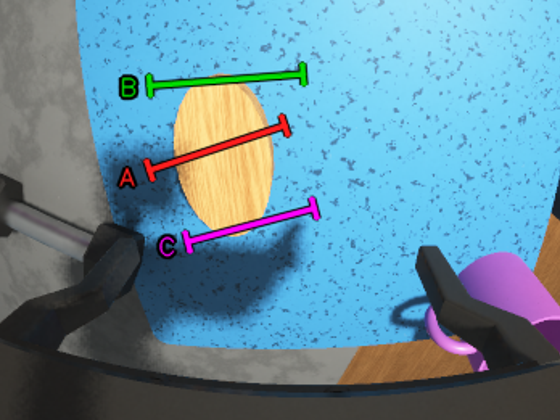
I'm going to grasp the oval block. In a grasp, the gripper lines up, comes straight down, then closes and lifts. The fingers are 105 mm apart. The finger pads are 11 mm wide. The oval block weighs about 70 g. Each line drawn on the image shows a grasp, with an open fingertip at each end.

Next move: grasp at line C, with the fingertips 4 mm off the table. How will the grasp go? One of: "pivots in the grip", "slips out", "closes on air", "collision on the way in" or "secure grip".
slips out
